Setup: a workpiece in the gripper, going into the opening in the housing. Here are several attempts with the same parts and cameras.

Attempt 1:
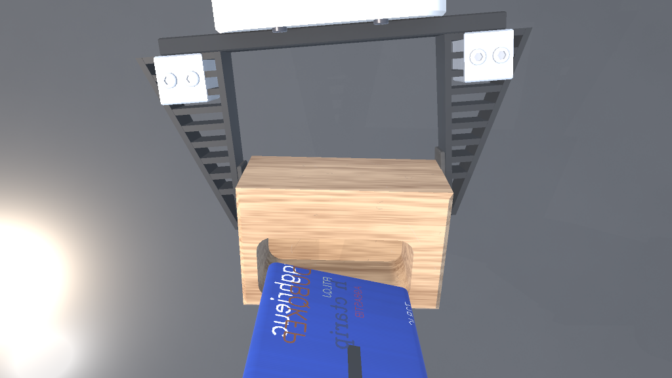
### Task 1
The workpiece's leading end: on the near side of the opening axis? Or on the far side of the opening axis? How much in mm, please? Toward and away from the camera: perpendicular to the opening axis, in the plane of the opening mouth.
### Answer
7 mm to the far side
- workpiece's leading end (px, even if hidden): (334, 297)
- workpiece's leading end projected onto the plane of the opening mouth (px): (334, 287)

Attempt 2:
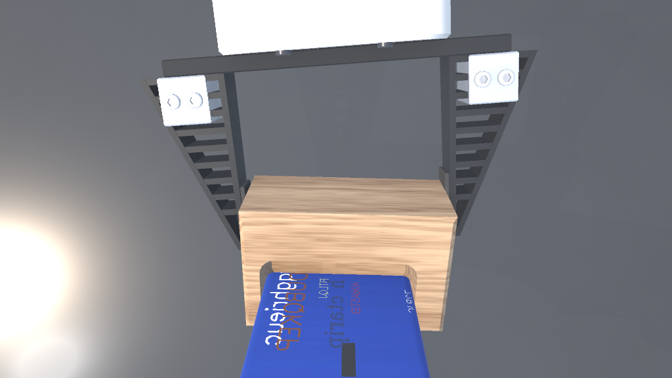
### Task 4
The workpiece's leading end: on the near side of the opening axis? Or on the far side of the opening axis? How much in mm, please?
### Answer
0 mm
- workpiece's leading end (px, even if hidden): (337, 296)
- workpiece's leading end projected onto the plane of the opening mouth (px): (337, 292)

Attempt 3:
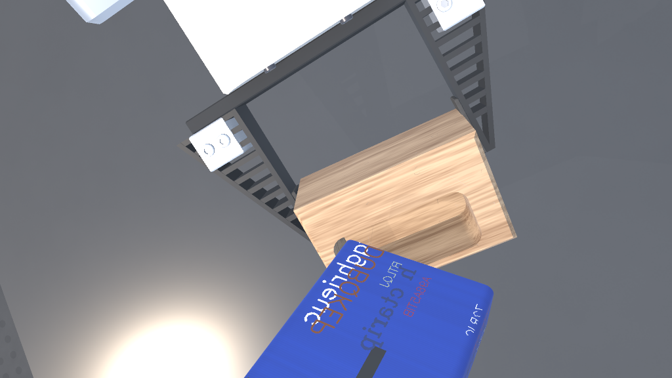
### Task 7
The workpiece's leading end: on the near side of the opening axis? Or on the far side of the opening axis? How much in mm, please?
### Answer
3 mm to the near side
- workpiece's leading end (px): (414, 281)
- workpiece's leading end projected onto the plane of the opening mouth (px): (404, 235)

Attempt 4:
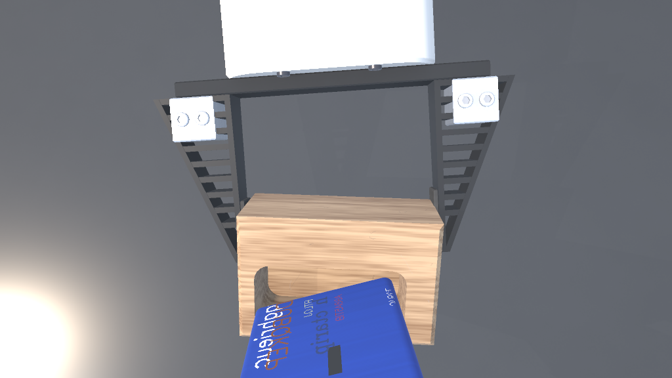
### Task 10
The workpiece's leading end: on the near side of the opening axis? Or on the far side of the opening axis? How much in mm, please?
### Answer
3 mm to the far side
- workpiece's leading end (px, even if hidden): (328, 316)
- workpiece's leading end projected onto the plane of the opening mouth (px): (329, 309)

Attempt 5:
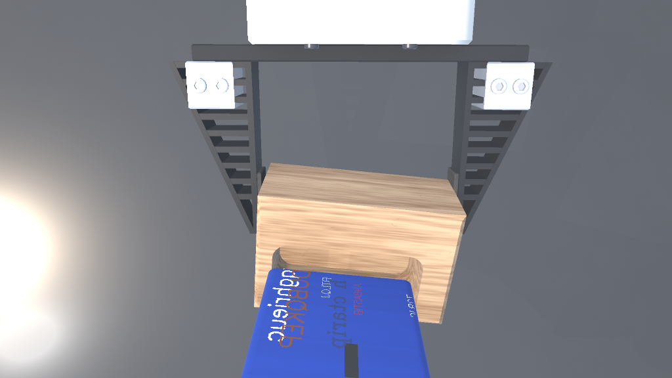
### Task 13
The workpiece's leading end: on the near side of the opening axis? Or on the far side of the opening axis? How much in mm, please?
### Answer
0 mm
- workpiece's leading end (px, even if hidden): (337, 296)
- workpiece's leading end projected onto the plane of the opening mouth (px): (338, 280)

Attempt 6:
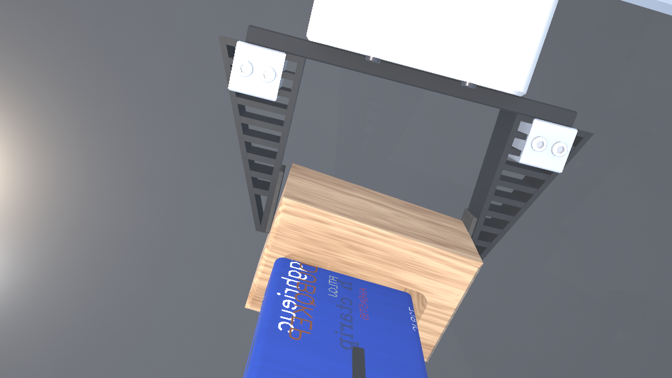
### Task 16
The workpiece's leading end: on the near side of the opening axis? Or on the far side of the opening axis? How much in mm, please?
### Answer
4 mm to the near side
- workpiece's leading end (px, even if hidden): (337, 296)
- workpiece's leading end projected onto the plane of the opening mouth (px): (337, 292)
